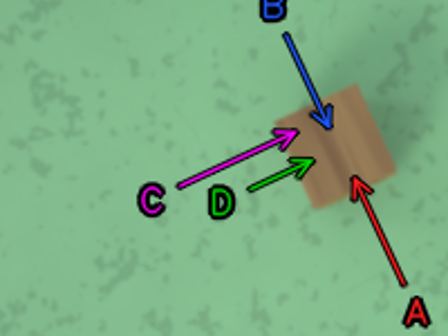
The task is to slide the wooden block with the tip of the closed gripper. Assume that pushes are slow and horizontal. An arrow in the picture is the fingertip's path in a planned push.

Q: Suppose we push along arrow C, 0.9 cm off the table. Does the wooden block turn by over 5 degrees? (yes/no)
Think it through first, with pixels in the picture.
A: The push goes from (179, 186) to (294, 132).
In the picture, it goes mostly right.
The center of mass is at (338, 149).
The push's line passes above the center of mass.
Pushing right, above the center of mass, turns it clockwise.
Answer: yes
